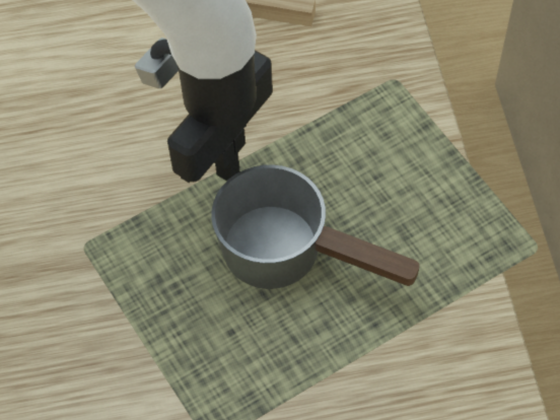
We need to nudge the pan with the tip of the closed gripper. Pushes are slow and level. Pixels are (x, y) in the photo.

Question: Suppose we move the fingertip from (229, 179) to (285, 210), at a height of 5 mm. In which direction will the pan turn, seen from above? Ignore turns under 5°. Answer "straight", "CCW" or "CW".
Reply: CW
